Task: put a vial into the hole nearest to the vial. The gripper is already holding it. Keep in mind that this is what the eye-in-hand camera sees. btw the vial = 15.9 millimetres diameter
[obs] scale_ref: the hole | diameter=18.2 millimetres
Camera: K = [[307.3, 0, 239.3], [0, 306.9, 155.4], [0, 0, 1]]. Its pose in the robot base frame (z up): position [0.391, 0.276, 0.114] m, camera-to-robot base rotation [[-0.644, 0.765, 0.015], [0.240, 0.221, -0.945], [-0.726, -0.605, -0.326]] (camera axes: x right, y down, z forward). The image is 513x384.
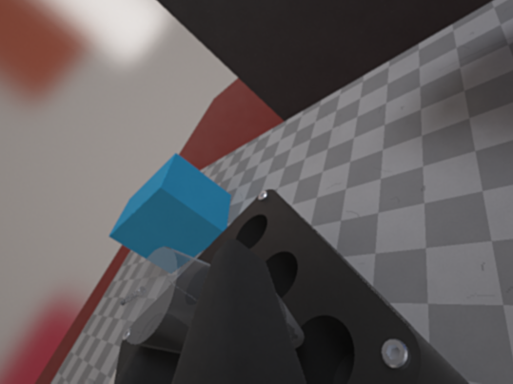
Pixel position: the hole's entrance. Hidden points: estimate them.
(318, 354)
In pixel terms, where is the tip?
(297, 337)
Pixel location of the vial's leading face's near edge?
(303, 341)
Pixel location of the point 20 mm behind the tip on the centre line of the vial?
(240, 319)
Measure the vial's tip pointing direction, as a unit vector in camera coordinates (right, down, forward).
[0.70, 0.49, 0.52]
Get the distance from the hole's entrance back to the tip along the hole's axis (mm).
2
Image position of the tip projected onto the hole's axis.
(312, 350)
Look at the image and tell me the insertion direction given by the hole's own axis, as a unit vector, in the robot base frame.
[0.07, 0.00, -1.00]
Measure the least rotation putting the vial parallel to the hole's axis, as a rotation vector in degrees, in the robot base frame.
[12, -8, 1]
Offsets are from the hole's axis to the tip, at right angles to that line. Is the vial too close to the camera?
No.
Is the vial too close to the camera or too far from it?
Too far
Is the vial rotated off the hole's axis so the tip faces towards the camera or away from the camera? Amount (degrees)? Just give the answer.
8.7° away
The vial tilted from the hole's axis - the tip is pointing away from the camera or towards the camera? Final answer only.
away
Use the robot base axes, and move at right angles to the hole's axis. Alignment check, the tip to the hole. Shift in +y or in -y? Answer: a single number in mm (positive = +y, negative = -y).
+6
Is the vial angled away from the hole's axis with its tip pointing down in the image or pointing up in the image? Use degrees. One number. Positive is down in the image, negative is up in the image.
-11.7
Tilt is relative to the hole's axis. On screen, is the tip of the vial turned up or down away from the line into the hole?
up
